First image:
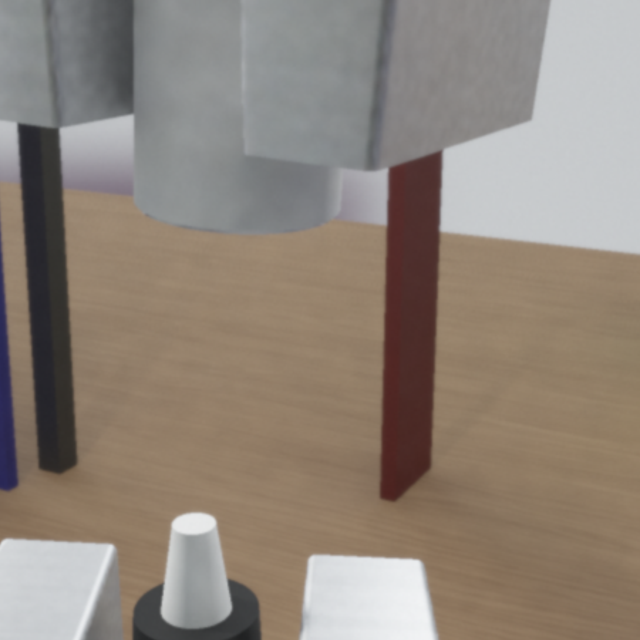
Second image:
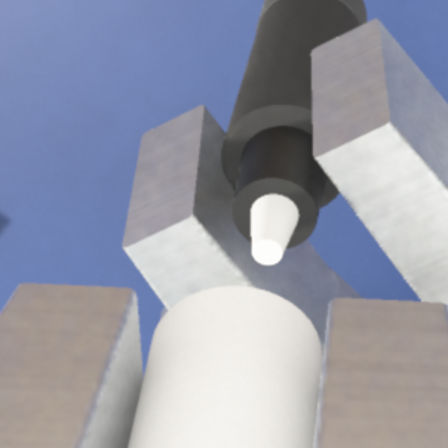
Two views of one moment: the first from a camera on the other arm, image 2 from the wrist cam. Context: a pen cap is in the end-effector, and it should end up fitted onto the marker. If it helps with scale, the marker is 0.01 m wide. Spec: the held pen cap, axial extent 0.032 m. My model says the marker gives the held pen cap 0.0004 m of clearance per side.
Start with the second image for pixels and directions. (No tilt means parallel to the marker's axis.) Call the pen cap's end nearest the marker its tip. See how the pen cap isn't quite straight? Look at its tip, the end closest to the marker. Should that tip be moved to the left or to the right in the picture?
Right

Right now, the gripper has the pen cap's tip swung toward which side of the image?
Left

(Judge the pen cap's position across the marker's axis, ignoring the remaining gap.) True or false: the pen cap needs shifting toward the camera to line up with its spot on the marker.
False

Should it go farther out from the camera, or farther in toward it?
Farther out from the camera, 5.3 mm.
